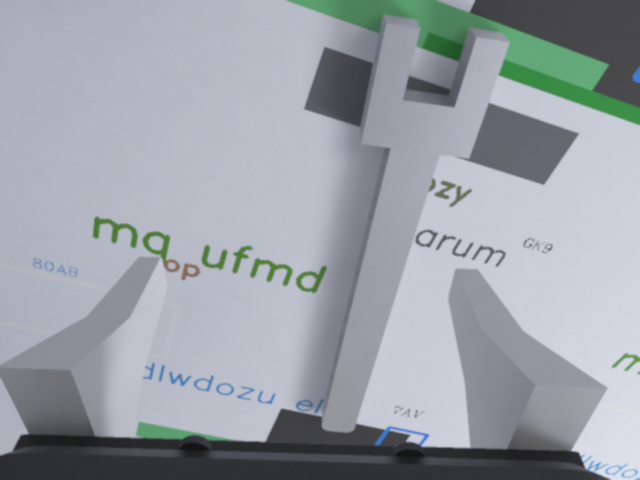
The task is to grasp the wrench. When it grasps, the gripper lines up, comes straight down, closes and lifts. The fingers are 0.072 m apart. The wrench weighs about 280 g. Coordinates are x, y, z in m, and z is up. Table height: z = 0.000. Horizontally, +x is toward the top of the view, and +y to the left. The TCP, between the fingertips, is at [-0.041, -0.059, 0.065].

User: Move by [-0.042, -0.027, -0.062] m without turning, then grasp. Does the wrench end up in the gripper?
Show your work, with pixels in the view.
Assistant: Open fingertips: [291, 251] and [475, 258]
Their height above the table: 0.003 m
Way in: clear.
The fingers overlap it by 0.006 m from their tips.
Width at the pads: 0.017 m
Once gripped, the pads press on it about 5° from head-on.
Weight: about 280 g
Center of mass: [381, 262], 0.003 m horizontally from the middle of where it's gripped
The pads can hold that.
Answer: Yes.

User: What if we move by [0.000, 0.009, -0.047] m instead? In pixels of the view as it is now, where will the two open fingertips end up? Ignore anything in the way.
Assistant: [171, 176] and [395, 185]

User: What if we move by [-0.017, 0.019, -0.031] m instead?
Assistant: [138, 250] and [365, 258]

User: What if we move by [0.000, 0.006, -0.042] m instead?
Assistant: [176, 184] and [406, 194]
